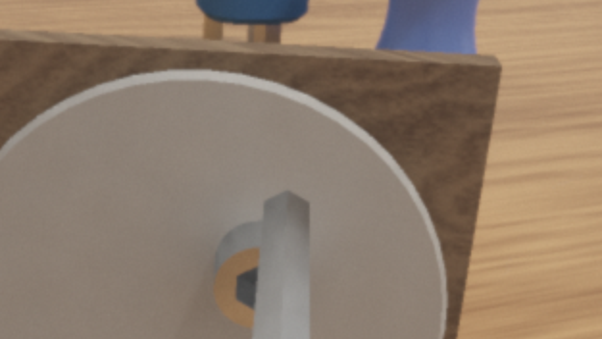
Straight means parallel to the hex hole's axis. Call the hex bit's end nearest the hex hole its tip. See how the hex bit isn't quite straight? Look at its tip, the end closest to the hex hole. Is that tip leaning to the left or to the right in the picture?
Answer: Right

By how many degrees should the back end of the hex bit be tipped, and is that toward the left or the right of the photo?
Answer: 3°, toward the right.

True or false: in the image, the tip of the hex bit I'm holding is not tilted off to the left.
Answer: True

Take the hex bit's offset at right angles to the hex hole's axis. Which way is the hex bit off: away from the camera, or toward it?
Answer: toward

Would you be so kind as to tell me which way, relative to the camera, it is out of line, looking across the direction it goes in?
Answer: Toward the camera

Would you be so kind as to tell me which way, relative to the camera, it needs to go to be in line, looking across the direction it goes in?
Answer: Away from the camera

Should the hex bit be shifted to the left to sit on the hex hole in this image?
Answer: Yes
